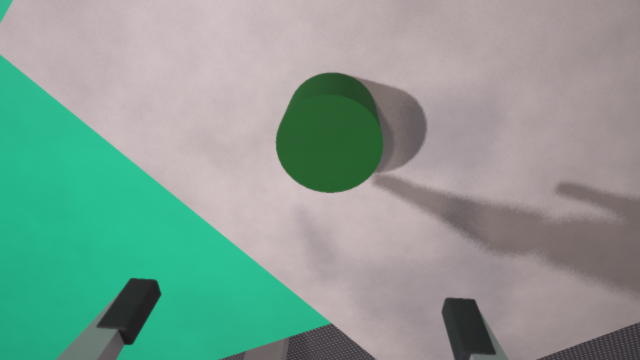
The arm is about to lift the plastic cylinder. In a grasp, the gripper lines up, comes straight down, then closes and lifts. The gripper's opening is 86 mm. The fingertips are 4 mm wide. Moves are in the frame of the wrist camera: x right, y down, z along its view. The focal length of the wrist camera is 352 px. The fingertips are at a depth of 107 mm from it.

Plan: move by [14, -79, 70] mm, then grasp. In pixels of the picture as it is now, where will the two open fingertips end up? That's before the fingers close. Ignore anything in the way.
[250, 88] and [422, 94]

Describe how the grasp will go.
It slips out as the fingers close.

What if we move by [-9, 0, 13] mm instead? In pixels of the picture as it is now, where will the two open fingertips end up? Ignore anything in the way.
[151, 275] and [403, 291]

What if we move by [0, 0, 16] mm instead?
[181, 273] and [426, 287]

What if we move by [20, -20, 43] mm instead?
[252, 209] and [455, 219]
